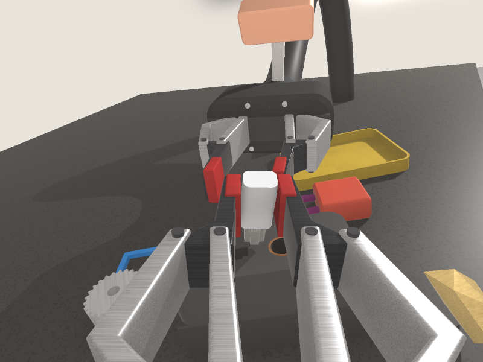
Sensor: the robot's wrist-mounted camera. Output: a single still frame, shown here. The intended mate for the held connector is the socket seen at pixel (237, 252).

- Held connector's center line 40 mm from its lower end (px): [259, 189]
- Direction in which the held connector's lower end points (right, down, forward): [-0.04, 0.73, 0.69]
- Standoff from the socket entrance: 5.4 mm
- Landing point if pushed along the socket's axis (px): [255, 244]
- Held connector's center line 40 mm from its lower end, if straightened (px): [240, 178]

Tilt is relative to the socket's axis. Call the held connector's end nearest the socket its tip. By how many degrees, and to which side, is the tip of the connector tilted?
11° to the left

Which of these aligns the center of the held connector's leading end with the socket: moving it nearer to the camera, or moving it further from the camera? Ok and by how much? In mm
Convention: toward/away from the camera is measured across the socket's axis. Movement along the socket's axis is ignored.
Nearer, 3.4 mm

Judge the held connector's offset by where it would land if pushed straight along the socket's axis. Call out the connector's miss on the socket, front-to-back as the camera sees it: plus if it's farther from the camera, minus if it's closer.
+3.4 mm

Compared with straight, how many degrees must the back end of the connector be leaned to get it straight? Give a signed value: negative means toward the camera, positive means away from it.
+17°

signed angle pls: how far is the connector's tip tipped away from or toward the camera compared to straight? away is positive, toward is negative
+17°
